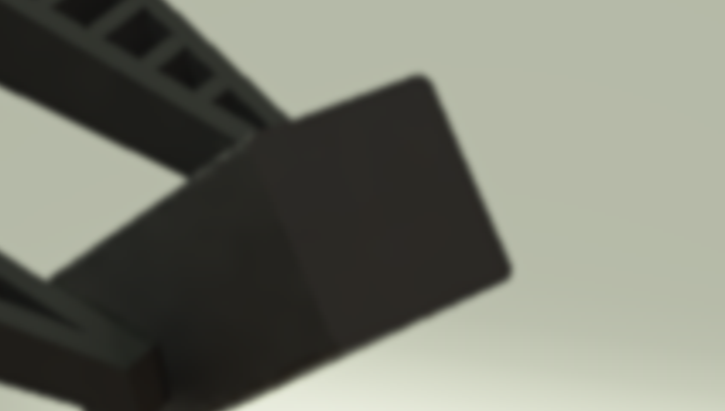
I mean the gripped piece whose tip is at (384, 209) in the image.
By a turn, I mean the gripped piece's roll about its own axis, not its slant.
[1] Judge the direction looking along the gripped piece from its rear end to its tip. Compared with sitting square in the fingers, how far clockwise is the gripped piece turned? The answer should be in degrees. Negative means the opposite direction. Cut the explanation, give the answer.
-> -16

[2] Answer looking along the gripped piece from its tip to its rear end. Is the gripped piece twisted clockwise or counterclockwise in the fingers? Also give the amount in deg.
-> 16 deg clockwise
